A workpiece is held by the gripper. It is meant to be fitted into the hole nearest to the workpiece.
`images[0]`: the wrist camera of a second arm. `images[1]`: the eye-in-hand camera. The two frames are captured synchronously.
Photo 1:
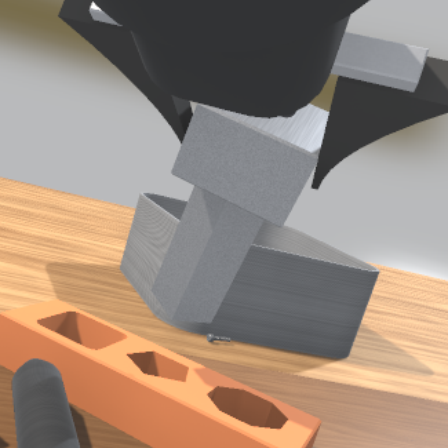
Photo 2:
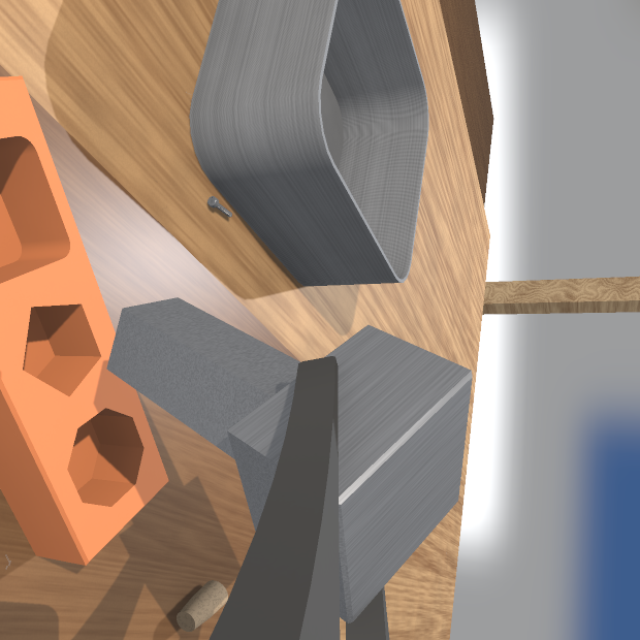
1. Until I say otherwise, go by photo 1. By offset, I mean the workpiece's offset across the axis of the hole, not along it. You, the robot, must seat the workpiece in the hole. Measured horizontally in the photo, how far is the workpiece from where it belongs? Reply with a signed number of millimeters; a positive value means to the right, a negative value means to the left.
+2 mm
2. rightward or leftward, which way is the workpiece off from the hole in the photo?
rightward
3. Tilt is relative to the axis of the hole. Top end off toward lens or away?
toward
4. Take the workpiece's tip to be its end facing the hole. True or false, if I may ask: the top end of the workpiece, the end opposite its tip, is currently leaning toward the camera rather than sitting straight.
True
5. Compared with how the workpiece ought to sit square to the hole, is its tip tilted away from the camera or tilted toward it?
Away from the camera
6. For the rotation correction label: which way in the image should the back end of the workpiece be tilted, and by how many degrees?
Left, 6°
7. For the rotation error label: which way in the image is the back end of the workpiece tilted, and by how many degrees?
Right, 6°
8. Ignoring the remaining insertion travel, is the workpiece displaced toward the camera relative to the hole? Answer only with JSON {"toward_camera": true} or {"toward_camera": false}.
{"toward_camera": false}
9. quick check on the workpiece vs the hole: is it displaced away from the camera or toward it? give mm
away from the camera, 6 mm
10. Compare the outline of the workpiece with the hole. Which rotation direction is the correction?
Clockwise
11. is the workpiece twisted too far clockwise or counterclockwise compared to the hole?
counterclockwise
